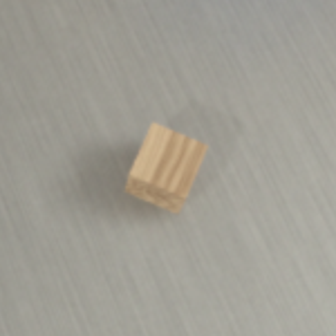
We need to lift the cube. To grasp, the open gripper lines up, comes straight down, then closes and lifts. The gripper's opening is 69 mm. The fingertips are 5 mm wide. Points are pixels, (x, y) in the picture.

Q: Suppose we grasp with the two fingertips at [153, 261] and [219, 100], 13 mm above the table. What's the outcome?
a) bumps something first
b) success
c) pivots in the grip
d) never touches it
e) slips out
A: b
